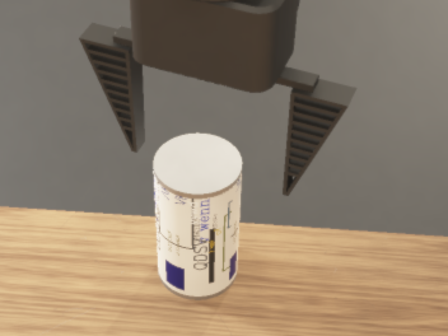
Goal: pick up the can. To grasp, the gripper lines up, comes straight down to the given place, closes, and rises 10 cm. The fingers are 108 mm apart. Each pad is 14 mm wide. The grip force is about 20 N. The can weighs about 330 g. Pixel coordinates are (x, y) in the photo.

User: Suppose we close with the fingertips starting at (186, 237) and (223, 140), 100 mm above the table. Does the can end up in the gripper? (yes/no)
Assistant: yes
